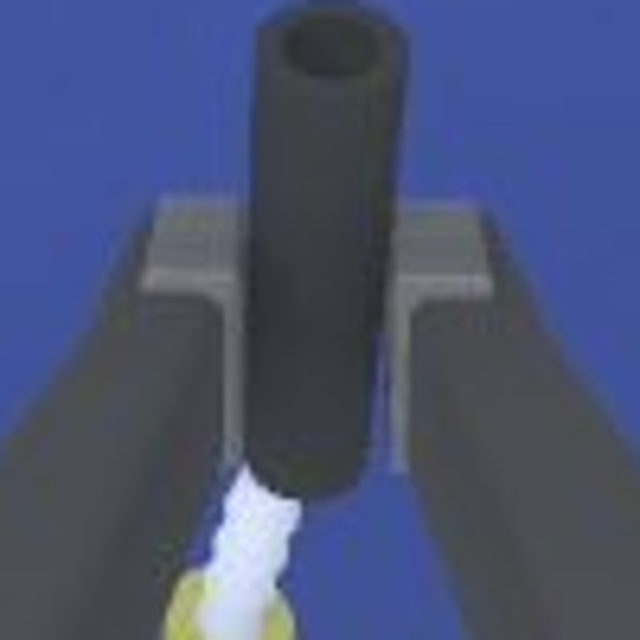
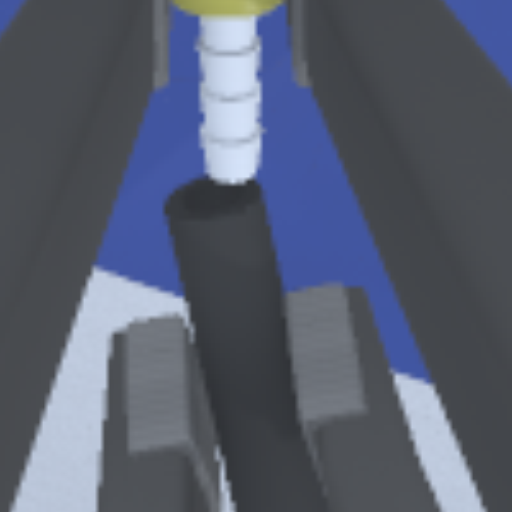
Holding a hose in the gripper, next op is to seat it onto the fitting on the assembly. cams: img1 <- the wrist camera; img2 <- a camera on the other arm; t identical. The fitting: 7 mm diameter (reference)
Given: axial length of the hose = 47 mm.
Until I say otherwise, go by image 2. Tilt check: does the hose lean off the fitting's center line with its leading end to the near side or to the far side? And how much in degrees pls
Far side, 5 deg
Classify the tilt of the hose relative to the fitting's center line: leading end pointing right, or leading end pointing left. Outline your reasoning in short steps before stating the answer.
Leading end at x=212, y=195
30 mm back along its center line: x=263, y=425
If it were straight, that would be at x=219, y=416
The difference has a component of 43.8 px right
At about 8.46 px/mm, that's 43.8 / 8.46 = 5.2 mm
Its back end leans asin(5.2 / 30) = 10° that way, so its leading end points left
So: Left
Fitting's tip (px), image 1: x=273, y=475
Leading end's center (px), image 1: x=306, y=452
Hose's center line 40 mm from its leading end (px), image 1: x=326, y=118
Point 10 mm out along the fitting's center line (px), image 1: x=296, y=400
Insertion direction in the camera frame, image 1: [-0.19, 0.78, 0.60]
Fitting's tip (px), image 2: x=232, y=170
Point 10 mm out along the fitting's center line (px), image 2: x=234, y=247
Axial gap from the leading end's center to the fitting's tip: 3.4 mm
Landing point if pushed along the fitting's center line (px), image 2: x=211, y=169
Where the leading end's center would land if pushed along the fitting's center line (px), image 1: x=298, y=476
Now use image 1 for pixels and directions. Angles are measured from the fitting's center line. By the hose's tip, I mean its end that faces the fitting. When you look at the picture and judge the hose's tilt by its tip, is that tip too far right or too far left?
The tip is too far right.
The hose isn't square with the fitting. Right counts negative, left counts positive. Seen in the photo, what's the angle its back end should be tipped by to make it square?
-9°
